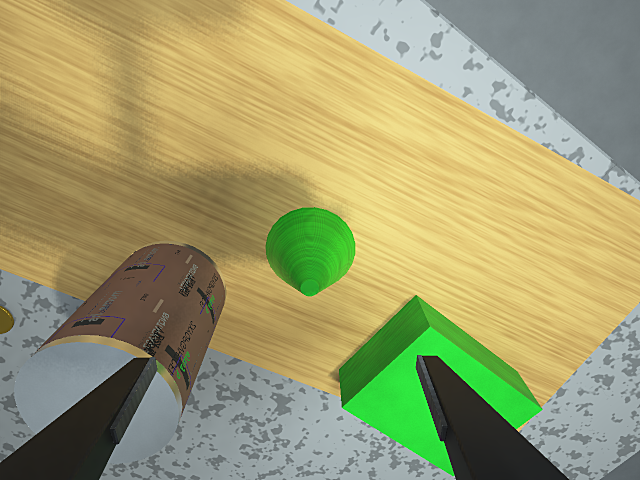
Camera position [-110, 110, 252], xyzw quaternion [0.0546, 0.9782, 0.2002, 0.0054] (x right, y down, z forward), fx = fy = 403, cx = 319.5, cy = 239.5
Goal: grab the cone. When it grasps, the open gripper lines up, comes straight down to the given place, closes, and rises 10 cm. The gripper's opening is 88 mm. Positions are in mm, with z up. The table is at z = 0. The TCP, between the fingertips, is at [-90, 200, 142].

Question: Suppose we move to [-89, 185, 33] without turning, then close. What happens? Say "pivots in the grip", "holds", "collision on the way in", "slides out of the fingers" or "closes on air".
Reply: closes on air

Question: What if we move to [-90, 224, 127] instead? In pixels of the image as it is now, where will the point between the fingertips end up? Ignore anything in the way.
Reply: [297, 383]

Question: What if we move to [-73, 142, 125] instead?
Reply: [213, 187]
